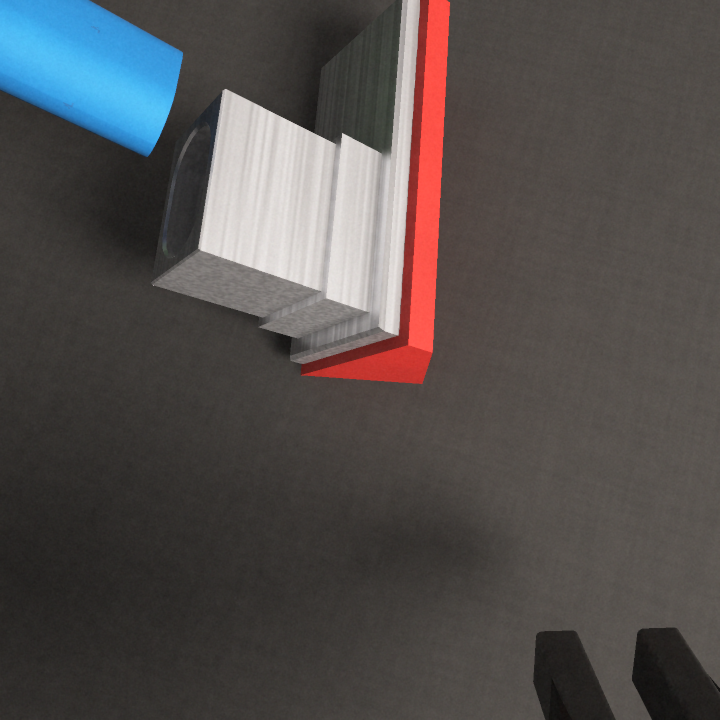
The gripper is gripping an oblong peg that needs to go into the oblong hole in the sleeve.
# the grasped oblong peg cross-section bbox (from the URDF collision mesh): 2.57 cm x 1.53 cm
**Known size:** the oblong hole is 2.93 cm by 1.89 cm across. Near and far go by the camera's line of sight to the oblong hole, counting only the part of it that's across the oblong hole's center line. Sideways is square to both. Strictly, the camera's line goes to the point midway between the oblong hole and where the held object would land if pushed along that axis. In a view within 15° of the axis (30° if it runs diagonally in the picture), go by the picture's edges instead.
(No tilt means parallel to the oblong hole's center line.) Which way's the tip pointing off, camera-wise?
Toward the camera.

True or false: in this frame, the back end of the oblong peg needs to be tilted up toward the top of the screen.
False

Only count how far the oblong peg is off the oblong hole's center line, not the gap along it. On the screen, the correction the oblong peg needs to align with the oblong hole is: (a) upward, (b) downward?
(b) downward
